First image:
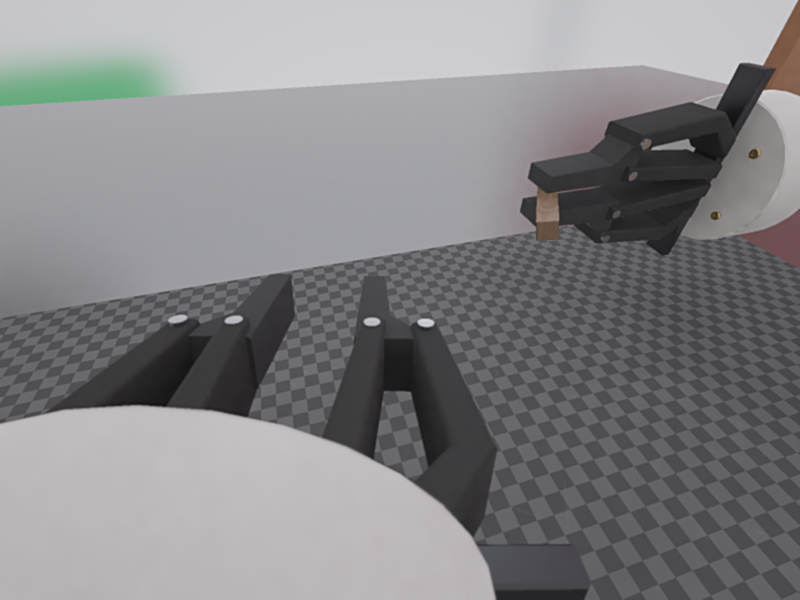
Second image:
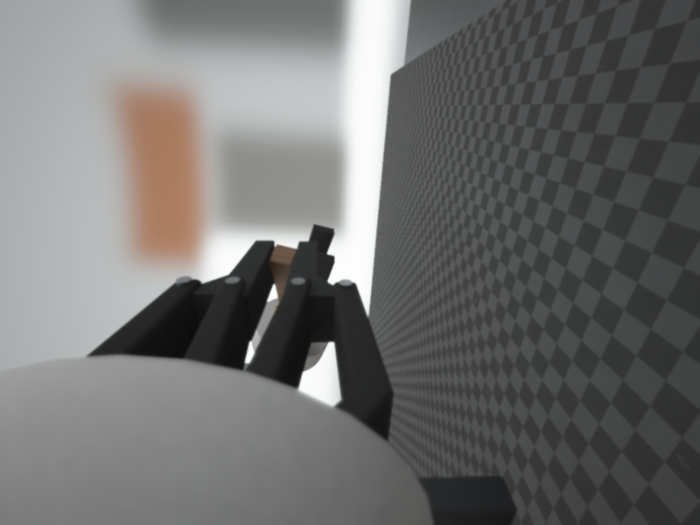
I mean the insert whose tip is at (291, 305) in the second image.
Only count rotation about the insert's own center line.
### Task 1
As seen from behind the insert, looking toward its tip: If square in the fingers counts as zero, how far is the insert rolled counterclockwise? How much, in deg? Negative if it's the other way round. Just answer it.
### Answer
-13

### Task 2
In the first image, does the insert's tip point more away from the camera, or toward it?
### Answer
Toward
